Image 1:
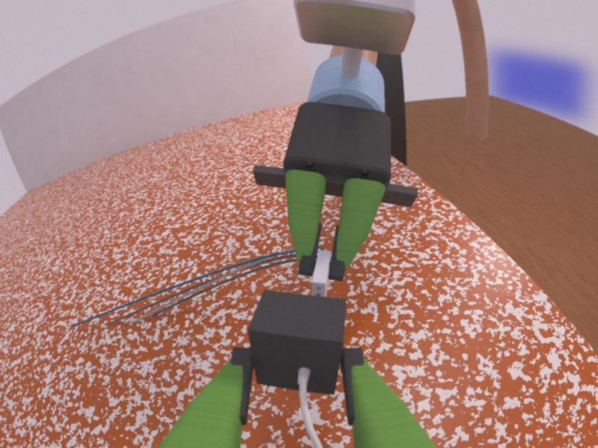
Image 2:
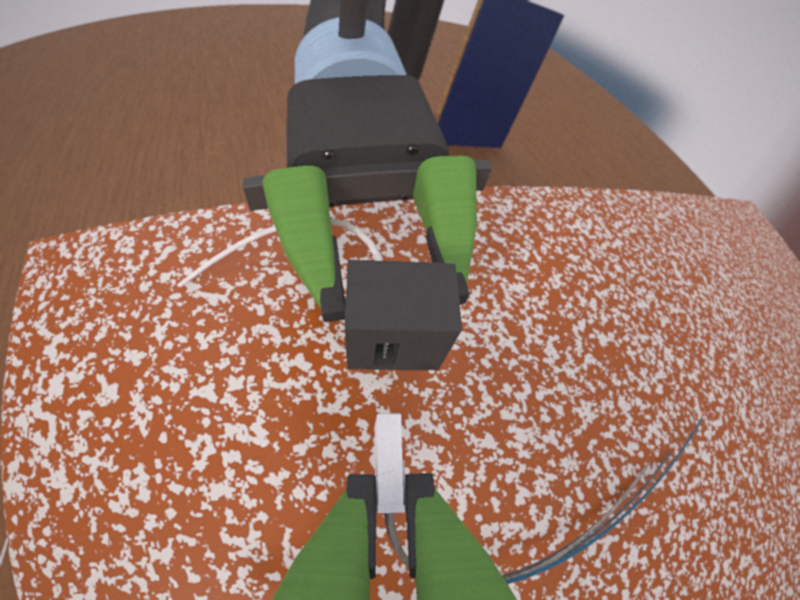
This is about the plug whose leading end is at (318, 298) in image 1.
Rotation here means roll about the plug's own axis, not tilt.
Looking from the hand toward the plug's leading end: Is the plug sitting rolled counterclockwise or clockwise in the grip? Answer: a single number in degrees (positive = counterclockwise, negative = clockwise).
-4
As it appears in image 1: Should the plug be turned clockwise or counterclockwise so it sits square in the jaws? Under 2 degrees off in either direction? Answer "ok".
clockwise
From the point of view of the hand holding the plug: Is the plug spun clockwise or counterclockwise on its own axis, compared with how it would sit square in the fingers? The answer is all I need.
clockwise
